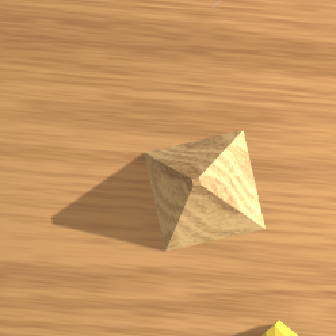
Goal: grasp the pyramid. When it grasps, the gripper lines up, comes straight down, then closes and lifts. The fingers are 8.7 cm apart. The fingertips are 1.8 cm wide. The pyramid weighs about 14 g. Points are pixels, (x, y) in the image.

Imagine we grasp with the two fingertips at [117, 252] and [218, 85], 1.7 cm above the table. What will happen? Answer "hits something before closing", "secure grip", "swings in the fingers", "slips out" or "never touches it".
slips out
